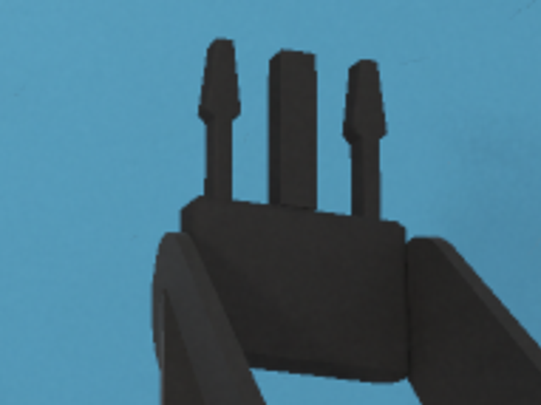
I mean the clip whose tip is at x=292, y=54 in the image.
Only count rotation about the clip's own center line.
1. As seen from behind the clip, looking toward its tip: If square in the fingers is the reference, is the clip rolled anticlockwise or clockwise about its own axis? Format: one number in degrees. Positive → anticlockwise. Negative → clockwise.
-6
